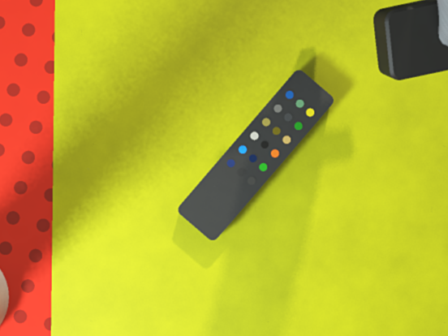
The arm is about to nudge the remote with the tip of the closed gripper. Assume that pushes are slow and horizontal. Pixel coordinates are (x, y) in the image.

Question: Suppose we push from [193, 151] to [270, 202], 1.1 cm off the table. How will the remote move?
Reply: It slides, and turns counterclockwise by about 40° (seen from above).
